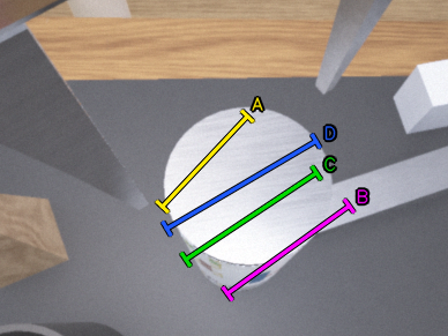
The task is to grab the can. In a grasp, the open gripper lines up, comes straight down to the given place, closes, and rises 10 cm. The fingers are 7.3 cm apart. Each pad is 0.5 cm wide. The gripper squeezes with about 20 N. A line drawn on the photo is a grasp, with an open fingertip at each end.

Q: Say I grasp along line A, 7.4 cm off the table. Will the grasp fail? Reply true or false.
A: true
